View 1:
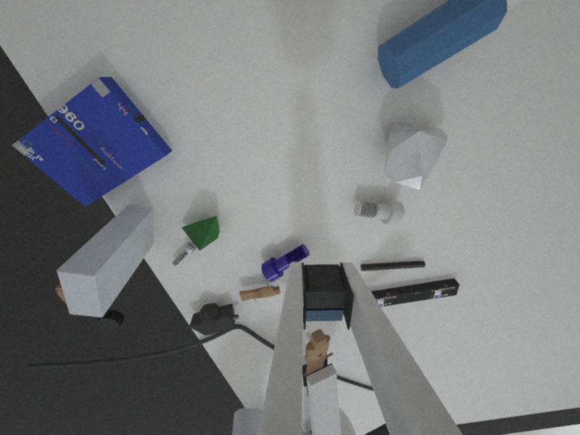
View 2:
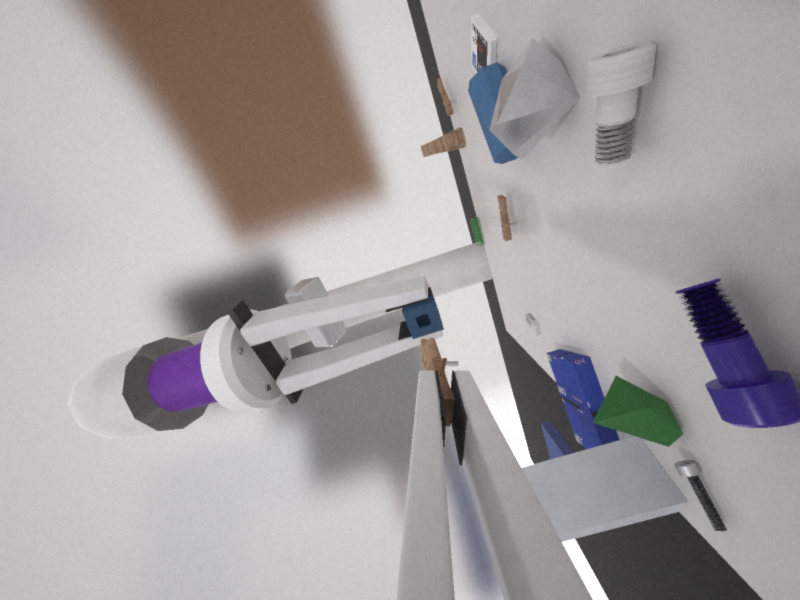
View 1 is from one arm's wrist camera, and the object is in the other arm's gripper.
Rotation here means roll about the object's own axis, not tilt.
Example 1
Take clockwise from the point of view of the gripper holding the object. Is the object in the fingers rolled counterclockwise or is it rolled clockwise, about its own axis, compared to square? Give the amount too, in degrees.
Clockwise, 6 deg
